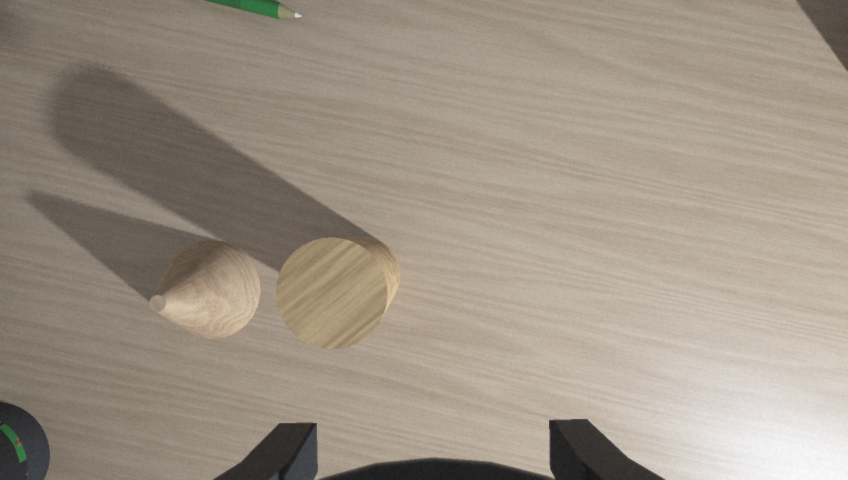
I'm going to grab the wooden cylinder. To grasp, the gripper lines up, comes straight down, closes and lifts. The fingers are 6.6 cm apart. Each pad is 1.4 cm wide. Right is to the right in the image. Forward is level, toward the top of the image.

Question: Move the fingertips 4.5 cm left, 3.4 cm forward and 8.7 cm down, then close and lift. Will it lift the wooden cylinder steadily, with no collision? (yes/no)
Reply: yes

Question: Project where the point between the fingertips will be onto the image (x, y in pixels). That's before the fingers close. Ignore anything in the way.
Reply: (338, 287)
